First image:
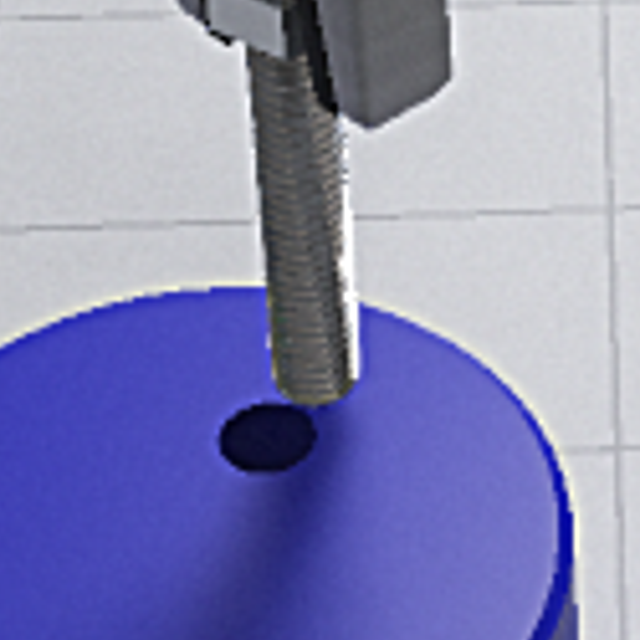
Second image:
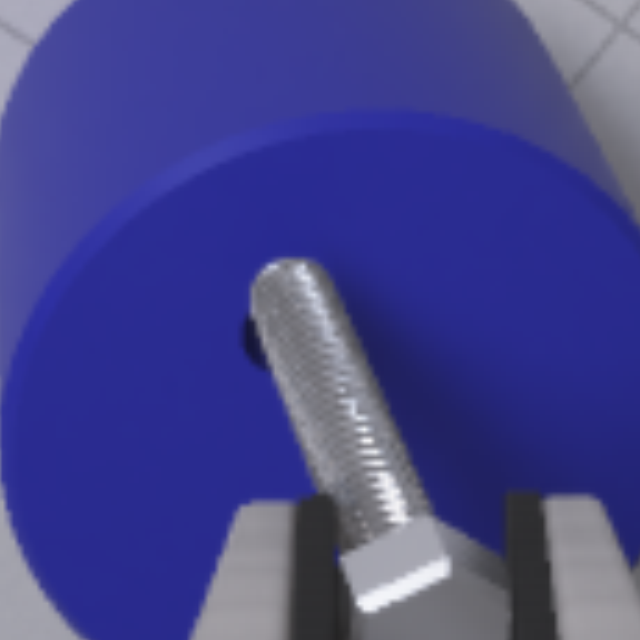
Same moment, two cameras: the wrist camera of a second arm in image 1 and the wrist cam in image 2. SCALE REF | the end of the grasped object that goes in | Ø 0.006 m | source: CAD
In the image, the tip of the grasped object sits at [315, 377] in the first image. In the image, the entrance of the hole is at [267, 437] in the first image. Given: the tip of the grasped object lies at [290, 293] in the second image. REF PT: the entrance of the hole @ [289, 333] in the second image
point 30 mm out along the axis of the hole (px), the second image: [350, 583]
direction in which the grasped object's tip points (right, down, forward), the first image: [-0.06, 0.69, 0.72]
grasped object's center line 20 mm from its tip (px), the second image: [353, 449]
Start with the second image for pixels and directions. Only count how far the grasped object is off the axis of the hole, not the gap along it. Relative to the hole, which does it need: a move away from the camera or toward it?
away
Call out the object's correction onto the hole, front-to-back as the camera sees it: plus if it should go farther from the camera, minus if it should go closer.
+4 mm
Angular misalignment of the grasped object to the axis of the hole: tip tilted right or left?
left
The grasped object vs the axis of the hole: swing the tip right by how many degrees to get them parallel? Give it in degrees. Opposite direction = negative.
4
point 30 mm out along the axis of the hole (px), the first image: [221, 113]
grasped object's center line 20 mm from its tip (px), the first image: [301, 176]
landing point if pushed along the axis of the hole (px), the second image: [285, 275]
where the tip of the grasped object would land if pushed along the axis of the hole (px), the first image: [319, 404]
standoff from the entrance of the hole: 3 mm
